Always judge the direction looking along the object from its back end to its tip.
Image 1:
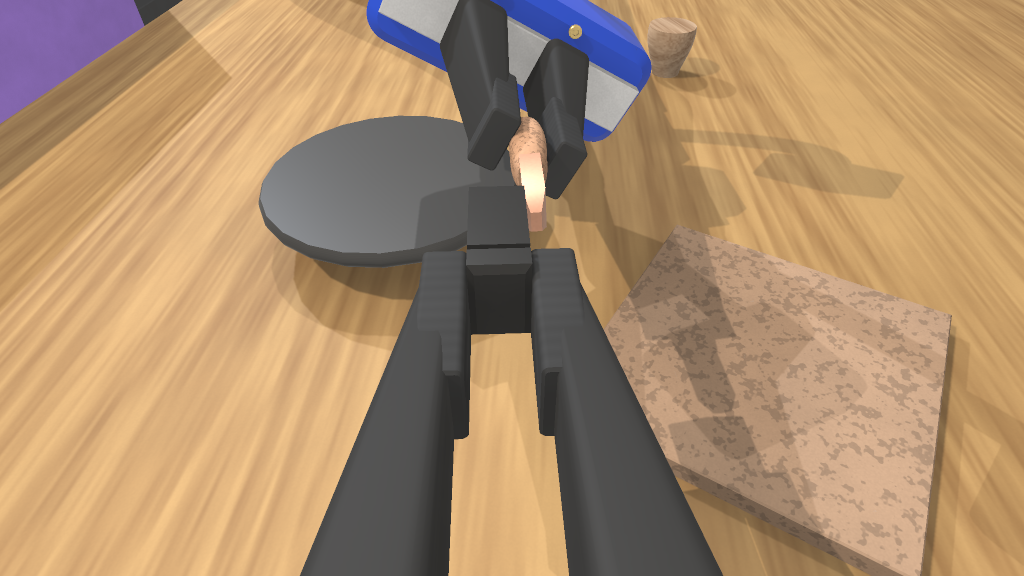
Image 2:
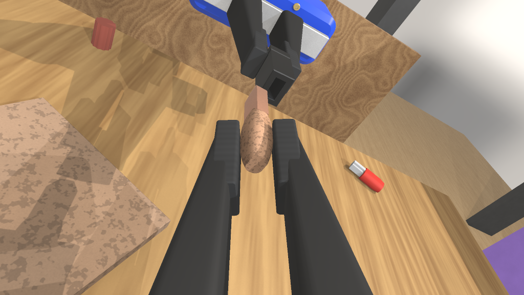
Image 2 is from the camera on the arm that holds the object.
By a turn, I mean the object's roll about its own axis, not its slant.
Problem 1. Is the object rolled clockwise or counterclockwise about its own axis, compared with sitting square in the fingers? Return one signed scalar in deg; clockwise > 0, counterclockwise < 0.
32
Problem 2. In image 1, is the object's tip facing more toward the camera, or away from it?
toward
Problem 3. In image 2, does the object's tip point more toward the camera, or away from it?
away
